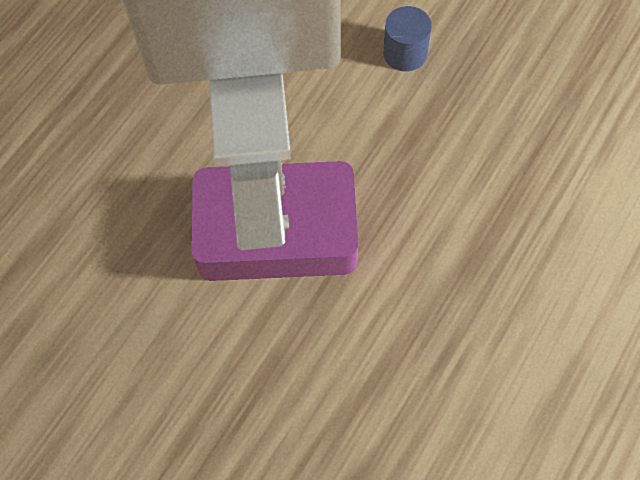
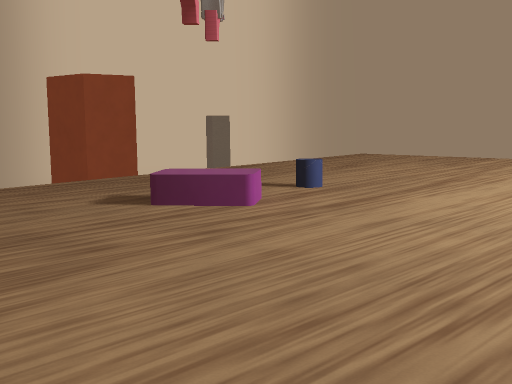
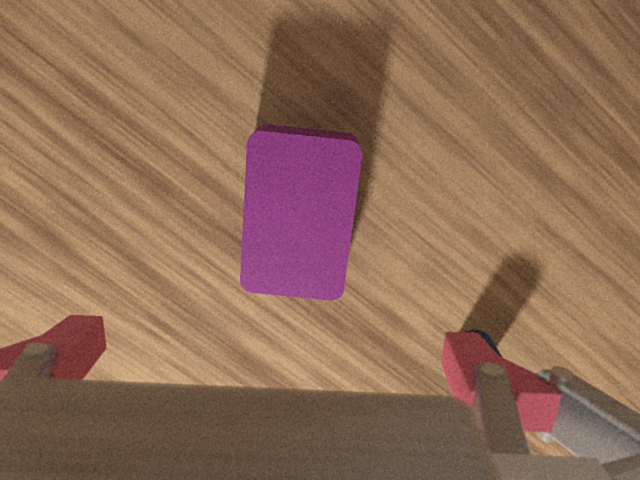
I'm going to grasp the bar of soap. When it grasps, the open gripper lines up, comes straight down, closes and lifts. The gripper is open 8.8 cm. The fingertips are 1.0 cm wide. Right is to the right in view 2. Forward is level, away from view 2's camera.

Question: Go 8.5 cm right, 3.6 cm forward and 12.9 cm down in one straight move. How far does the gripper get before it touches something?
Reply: About 12.9 cm
